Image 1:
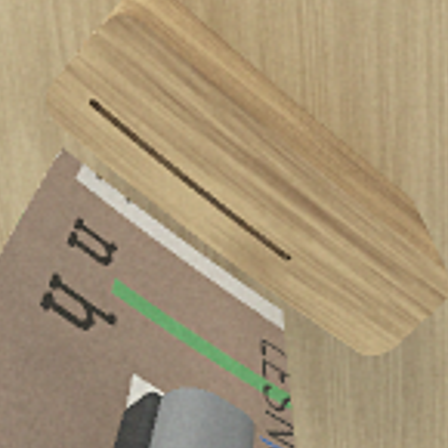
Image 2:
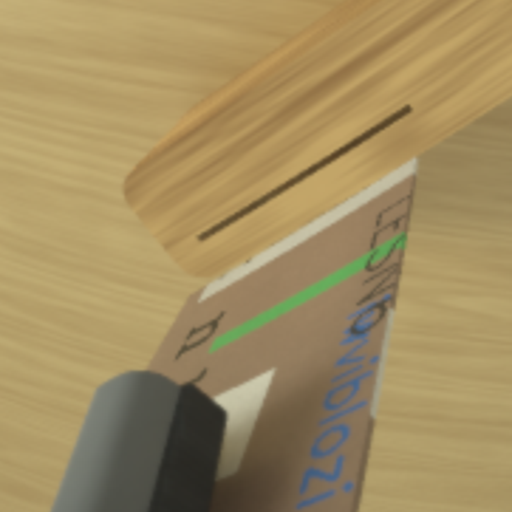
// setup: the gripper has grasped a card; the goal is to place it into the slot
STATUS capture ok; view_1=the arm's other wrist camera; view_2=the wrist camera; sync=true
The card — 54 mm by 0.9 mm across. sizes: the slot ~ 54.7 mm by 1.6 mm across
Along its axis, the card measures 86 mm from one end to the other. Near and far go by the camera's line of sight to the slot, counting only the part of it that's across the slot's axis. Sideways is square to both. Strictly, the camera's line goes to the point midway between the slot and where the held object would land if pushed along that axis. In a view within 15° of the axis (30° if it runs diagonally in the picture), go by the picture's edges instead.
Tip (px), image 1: (173, 235)
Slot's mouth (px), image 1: (192, 184)
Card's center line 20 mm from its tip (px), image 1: (164, 290)
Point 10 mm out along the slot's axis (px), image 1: (189, 205)
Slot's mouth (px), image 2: (298, 178)
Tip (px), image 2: (296, 233)
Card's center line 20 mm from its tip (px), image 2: (272, 292)
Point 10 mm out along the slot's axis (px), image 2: (287, 200)
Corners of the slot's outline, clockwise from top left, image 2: (198, 235), (405, 105), (410, 112), (202, 241)
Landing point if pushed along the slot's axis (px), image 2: (313, 195)
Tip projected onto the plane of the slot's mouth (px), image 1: (180, 200)
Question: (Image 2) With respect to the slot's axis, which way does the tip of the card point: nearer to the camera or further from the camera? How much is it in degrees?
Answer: 0 deg
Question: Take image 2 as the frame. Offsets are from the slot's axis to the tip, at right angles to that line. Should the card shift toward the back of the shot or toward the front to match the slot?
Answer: Toward the front
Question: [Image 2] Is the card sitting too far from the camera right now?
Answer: Yes
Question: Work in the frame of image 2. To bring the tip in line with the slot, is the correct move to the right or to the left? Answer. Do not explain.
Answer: Left
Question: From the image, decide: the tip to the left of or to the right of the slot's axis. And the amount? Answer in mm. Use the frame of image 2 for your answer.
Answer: Right, 4.1 mm
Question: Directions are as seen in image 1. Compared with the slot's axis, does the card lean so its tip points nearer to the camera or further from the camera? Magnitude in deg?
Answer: 0 deg
